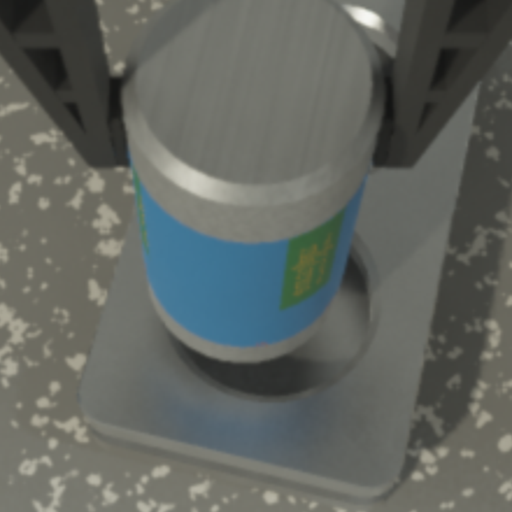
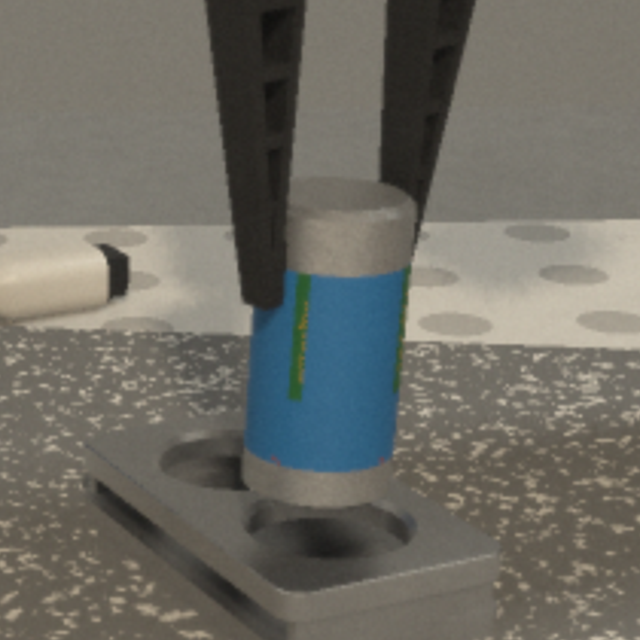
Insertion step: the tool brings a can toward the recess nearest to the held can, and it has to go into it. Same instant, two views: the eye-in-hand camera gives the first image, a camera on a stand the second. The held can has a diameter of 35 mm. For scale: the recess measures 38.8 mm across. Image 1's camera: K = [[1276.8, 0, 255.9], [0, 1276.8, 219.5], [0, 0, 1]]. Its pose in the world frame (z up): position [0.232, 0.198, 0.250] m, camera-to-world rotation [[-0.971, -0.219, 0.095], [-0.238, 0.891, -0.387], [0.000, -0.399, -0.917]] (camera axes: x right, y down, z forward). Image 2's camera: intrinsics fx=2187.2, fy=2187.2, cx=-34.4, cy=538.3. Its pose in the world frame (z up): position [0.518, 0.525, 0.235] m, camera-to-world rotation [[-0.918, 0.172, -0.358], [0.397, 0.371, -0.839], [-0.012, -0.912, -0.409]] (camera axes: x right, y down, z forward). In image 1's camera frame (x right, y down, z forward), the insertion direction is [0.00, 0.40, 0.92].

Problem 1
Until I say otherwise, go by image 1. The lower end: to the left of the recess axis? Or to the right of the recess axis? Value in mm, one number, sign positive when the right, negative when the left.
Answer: -5.1
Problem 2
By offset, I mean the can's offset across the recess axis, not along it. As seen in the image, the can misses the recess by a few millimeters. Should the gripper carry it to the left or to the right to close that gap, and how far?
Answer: To the right, 5.1 mm
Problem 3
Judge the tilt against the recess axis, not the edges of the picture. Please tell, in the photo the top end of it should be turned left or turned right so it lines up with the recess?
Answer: left
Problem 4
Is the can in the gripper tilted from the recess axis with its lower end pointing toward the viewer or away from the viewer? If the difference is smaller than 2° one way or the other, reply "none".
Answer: none
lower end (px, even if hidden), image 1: [243, 273]
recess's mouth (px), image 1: [271, 294]
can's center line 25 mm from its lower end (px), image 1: [246, 218]
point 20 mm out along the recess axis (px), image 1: [272, 255]
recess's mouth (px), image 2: [328, 522]
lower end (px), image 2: [315, 487]
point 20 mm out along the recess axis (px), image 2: [333, 445]
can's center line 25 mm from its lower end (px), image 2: [323, 387]
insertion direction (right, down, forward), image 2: [0.01, 0.91, 0.41]
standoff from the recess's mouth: 10.6 mm
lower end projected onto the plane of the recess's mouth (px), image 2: [312, 527]
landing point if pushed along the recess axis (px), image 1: [244, 293]
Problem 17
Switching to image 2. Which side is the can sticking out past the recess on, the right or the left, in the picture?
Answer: left
